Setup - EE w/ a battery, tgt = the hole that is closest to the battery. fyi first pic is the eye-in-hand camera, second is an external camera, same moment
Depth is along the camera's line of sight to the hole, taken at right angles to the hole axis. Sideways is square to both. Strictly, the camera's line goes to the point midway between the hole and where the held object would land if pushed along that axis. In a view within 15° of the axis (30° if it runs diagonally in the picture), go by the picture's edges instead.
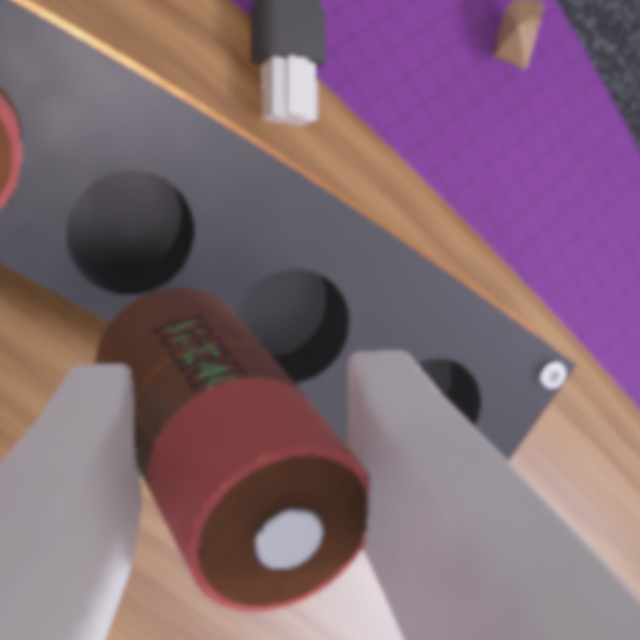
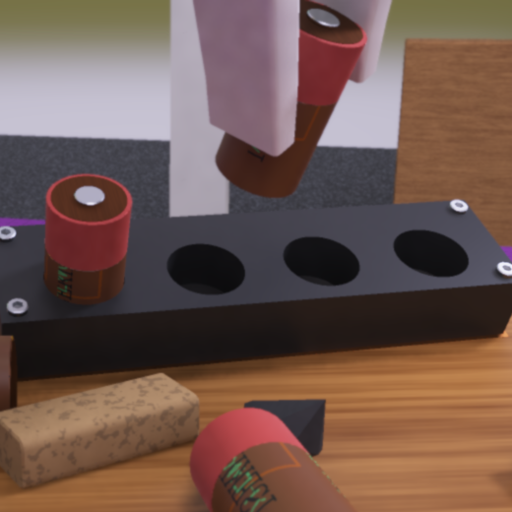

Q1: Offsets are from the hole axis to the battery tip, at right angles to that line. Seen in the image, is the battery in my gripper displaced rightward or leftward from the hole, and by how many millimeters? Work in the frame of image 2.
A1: Rightward, 9.9 mm
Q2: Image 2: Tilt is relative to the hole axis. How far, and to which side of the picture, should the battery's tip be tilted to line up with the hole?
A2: 11.0° to the right
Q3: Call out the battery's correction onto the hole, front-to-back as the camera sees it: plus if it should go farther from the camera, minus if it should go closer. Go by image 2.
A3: +5.5 mm
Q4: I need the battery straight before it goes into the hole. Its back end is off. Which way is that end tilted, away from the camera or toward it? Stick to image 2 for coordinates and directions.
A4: Away from the camera.
